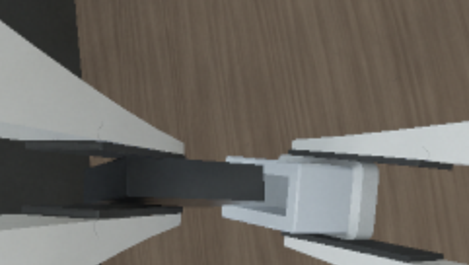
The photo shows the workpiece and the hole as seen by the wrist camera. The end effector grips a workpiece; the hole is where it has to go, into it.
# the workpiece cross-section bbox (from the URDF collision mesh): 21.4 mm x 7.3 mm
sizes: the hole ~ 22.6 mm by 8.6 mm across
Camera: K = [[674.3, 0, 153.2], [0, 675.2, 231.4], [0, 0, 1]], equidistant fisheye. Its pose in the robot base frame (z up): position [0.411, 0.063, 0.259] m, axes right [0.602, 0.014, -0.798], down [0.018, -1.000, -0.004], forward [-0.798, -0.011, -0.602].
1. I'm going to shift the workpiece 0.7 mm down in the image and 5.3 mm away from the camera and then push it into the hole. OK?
Not yet. Roll the workpiece 9.7 degrees clockwise, as seen from its back end. Then make that move, and guide it straight in.
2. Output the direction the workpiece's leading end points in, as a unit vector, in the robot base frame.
[0.17, 0.00, -0.99]
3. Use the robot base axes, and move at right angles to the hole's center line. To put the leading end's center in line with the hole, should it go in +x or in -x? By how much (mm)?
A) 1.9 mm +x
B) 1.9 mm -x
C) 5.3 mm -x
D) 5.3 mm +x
C
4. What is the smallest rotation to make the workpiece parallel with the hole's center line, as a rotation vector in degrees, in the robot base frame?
[0, 0, 0]
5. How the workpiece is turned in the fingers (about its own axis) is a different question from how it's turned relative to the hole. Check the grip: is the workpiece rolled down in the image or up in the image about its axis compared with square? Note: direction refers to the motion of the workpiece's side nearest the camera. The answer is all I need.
up
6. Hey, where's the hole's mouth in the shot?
[256, 191]
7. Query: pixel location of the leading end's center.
[235, 187]
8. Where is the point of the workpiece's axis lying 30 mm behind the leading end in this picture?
[104, 181]
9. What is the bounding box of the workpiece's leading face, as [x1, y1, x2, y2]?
[208, 164, 265, 207]
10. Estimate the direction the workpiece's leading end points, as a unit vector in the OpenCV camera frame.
[0.89, 0.01, 0.46]
